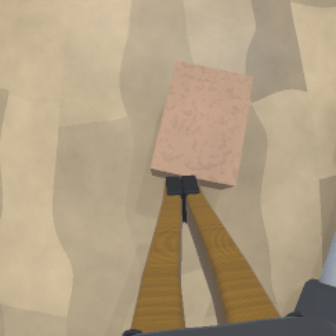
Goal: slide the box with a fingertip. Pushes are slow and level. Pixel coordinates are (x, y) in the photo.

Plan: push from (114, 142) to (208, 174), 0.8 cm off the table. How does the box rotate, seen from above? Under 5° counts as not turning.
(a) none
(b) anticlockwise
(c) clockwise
b
